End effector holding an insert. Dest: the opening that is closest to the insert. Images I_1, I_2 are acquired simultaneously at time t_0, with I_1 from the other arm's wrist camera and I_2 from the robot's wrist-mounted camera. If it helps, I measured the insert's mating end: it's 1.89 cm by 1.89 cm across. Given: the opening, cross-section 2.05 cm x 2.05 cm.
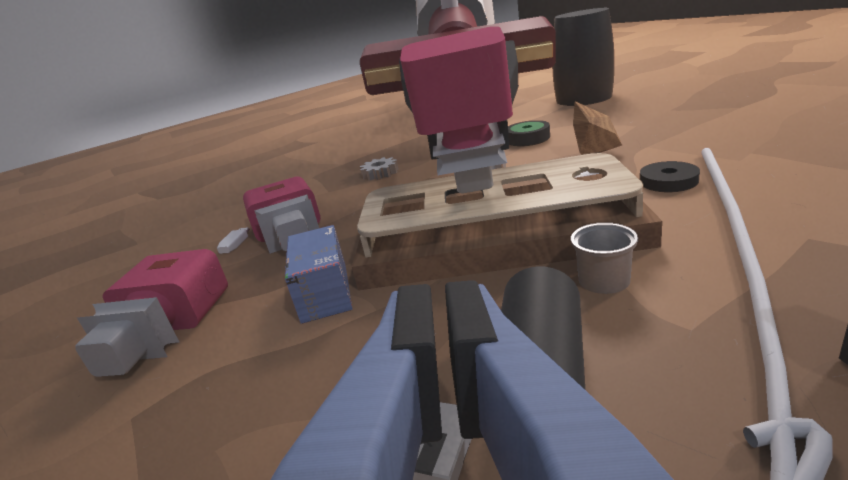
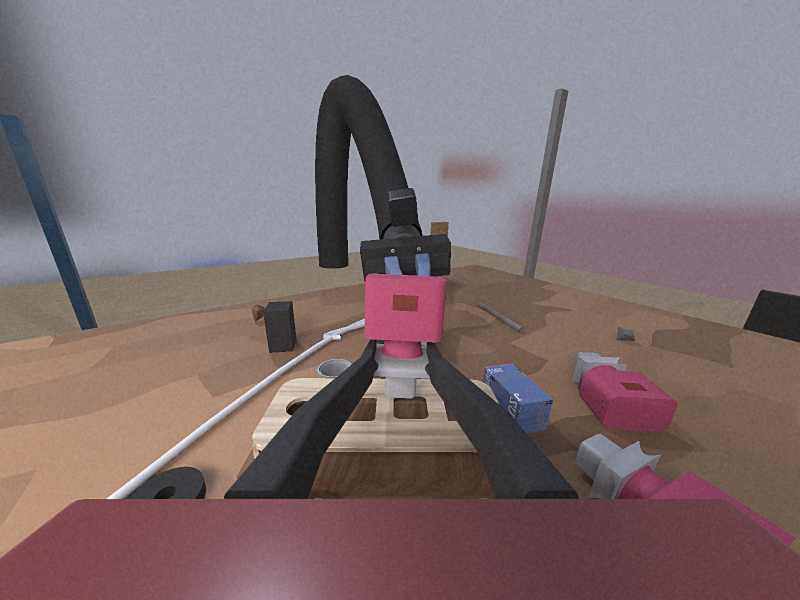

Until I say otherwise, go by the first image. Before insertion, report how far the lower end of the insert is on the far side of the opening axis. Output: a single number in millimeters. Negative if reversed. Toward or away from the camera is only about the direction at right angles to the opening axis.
-5.4
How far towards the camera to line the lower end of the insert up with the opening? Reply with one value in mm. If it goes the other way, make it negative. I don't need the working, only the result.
-5.4
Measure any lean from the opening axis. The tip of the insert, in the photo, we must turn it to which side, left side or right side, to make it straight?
left
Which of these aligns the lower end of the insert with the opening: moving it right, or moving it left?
Left
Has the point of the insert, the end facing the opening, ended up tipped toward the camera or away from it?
Away from it
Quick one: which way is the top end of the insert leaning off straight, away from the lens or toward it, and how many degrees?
Toward the lens, 9°
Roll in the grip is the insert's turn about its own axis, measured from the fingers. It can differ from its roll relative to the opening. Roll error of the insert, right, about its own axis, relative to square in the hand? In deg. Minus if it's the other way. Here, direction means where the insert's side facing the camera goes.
0
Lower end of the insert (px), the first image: (474, 182)
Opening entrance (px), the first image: (463, 194)
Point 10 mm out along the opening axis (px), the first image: (461, 177)
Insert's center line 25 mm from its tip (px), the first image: (467, 139)
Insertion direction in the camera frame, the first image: [0.17, 0.88, 0.45]
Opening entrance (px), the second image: (410, 407)
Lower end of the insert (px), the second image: (400, 390)
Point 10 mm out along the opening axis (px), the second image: (410, 393)
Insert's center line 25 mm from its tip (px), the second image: (402, 353)
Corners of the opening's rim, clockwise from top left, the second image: (394, 396), (425, 396), (428, 418), (393, 418)
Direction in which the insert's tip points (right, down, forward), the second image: [-0.05, 0.98, 0.19]
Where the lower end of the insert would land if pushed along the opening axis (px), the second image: (399, 401)
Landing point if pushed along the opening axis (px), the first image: (476, 196)
